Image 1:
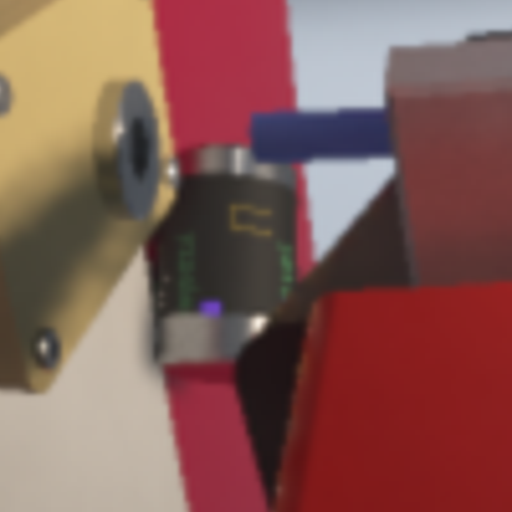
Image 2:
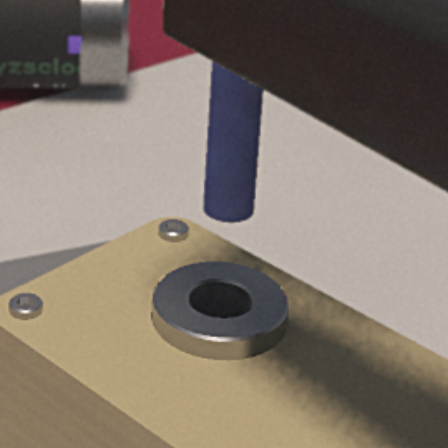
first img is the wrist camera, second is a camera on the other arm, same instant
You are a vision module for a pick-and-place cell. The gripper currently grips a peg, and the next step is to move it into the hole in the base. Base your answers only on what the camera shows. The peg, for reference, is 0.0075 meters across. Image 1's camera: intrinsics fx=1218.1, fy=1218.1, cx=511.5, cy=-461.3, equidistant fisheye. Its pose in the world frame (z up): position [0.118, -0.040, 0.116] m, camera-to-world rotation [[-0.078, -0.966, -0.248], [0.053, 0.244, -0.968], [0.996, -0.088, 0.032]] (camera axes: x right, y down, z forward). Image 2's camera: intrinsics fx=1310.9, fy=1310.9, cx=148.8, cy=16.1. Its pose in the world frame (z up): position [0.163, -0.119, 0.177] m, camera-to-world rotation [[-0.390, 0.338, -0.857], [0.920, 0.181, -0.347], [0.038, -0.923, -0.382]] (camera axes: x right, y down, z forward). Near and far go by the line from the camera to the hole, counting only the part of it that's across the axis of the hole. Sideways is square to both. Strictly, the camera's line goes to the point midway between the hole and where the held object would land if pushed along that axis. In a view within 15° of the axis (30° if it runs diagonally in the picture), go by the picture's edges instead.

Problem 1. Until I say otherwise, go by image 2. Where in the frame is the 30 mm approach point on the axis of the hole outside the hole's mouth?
[232, 124]

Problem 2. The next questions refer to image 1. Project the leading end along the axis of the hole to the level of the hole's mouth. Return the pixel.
[134, 139]

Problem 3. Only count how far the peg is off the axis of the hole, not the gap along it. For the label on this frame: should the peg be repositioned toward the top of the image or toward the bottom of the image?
Bottom

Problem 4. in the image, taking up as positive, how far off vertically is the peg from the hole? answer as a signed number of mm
+1.5 mm

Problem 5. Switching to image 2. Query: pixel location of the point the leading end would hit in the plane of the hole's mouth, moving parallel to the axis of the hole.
[221, 310]

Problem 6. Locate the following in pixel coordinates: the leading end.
[228, 209]

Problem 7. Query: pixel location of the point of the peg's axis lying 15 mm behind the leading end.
[234, 117]

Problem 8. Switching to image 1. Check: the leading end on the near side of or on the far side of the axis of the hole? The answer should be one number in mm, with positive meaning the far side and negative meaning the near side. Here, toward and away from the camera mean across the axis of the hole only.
-3.0

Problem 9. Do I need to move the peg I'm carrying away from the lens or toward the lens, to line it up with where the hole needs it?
I need to move it away from the lens.

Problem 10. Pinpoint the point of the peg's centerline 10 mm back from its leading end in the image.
[325, 135]

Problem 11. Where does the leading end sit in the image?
[255, 138]

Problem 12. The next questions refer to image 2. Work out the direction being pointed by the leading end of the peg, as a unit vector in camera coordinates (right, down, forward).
[-0.04, 0.92, 0.38]

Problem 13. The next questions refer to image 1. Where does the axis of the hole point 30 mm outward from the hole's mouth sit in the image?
[345, 145]

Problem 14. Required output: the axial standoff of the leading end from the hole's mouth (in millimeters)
17.8 mm

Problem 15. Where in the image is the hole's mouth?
[141, 149]

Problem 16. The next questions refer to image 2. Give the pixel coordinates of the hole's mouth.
[220, 297]
